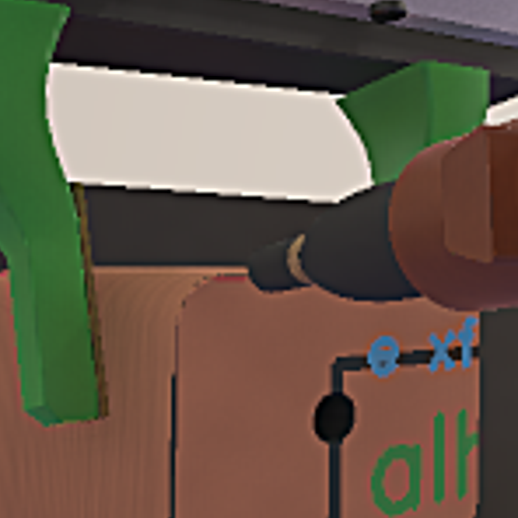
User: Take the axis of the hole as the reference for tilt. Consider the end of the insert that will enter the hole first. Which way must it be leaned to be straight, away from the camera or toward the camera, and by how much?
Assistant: Toward the camera, 10°
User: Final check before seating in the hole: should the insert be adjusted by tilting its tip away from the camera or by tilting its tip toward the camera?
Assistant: It should be adjusted by tilting its tip 10° toward the camera.
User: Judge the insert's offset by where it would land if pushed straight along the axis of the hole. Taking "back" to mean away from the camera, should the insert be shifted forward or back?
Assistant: back
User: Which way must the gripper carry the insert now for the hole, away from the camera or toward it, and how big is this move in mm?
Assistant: Away from the camera, 16.7 mm.
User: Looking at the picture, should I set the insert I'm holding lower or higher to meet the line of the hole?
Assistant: lower
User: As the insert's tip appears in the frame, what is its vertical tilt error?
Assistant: Tip tilted down
